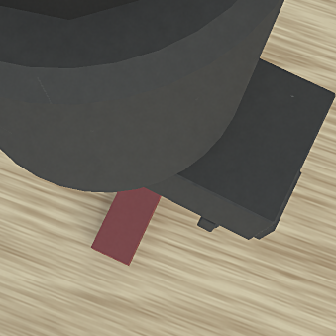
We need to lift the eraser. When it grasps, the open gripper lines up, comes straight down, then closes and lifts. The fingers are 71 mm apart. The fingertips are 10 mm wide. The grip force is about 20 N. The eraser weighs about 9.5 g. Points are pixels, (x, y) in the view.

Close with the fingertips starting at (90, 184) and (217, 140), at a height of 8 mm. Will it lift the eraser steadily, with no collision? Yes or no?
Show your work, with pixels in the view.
Way in: clear.
The fingers overlap it by 3 mm from their tips.
They meet a corner or a slope.
That's too steep for friction to hold.
Answer: No
